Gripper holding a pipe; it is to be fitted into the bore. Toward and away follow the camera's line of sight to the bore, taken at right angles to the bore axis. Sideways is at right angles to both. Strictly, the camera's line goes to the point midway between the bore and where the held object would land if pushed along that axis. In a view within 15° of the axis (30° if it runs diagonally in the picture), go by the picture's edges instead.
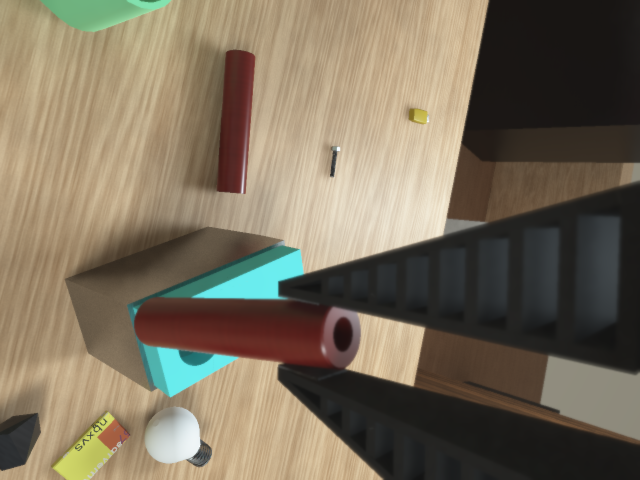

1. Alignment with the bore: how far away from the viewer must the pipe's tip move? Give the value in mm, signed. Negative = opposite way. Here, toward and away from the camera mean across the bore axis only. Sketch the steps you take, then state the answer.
Tip at (156, 321), bore at (200, 342)
Gap along the axis ≈ 12.2 mm
Pushed straight in, it lands at (141, 313)
Its miss has a component of 64.9 px toward the viewer
Scale that way ≈ 2.07 px/mm
Offset = 64.9 / 2.07 = 31.4 mm
So: +31.4
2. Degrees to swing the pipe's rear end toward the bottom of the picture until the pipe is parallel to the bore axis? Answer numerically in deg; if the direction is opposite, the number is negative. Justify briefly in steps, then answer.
Tip at (156, 321)
50 mm back along its center line: (251, 328)
If it were straight, that would be at (235, 365)
The difference has a component of 40.7 px toward the top of the picture
At about 3.45 px/mm, that's 40.7 / 3.45 = 11.8 mm
Its rear end leans asin(11.8 / 50) = 14° that way, so its tip points toward the bottom of the picture
So: +14
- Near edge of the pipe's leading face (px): (137, 311)
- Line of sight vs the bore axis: 37°
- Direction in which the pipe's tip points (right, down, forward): [-0.79, 0.07, 0.61]
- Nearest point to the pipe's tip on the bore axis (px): (215, 351)
